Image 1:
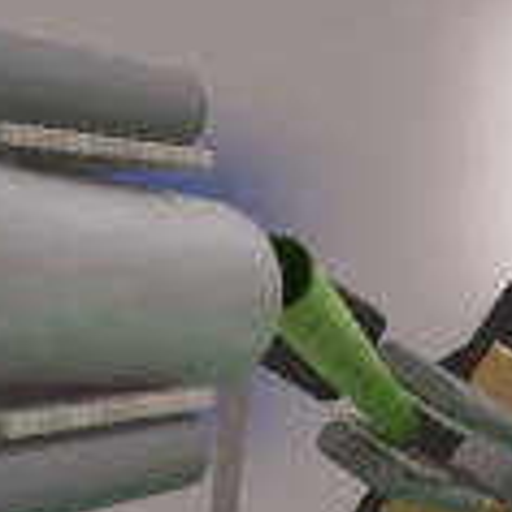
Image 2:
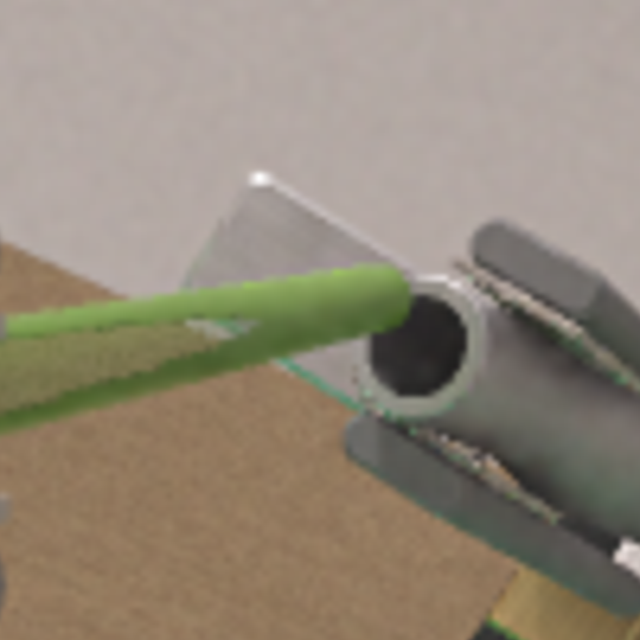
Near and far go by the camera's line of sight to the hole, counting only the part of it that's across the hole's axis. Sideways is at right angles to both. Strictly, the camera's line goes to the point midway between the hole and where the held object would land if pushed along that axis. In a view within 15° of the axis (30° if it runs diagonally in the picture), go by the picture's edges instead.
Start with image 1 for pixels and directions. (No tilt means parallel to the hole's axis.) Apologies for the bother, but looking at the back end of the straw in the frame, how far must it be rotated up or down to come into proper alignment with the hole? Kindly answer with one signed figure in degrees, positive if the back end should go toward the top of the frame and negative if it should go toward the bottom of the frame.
+8°

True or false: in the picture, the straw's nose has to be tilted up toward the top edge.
False

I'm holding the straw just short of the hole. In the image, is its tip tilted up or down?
Up

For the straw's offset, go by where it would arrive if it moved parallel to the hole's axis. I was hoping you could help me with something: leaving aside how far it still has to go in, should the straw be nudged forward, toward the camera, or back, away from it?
back

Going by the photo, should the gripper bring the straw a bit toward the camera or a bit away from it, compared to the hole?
A bit away from the camera, 1.6 mm.

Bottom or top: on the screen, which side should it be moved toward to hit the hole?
bottom

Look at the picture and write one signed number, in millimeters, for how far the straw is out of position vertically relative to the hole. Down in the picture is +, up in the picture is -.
-2.9 mm

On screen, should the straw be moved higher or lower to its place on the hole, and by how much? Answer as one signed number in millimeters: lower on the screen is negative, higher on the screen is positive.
-2.9 mm

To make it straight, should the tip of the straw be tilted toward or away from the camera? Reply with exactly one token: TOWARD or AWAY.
AWAY
